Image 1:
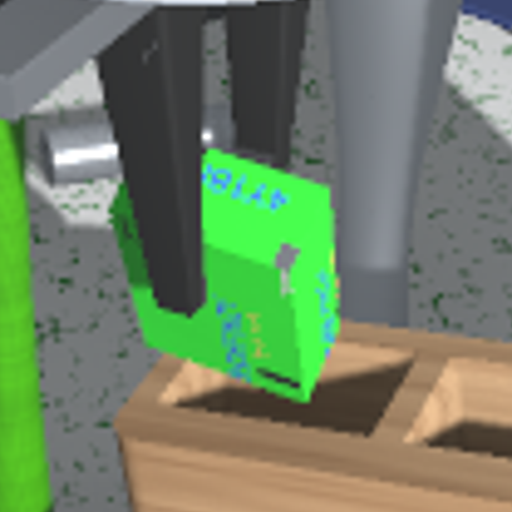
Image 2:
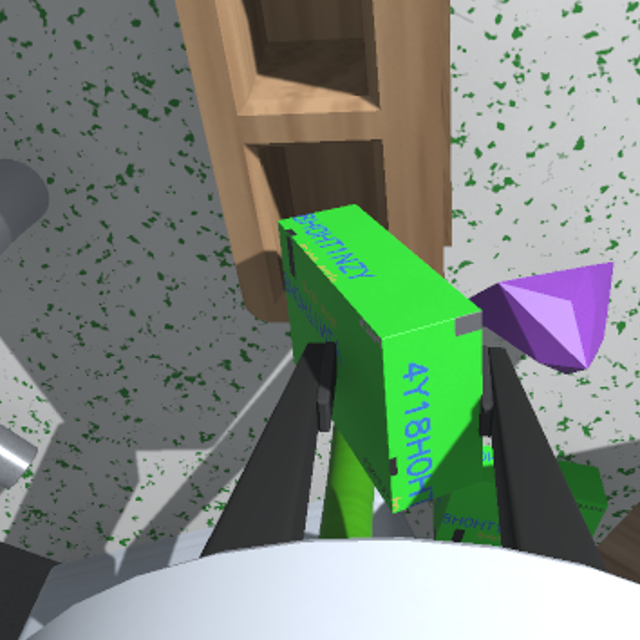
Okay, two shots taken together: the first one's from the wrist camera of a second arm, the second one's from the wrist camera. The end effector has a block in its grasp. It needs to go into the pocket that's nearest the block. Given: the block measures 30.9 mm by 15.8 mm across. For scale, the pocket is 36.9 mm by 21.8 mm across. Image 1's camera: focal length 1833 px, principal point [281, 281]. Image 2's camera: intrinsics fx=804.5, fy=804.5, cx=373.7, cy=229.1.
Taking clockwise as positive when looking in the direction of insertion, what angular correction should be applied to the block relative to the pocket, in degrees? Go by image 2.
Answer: -3°
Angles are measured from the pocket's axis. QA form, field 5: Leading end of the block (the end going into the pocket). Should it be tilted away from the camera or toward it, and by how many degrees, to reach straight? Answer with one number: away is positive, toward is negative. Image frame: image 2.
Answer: -20°
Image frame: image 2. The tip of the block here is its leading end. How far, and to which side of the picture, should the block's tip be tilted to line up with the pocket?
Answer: 23° to the right
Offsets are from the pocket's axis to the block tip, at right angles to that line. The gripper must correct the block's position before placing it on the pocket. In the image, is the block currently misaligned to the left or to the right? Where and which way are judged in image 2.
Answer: To the right
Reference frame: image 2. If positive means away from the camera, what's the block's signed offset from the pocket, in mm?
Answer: +8 mm
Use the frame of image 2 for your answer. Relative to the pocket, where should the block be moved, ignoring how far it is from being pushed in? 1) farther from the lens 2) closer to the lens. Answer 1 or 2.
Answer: 2
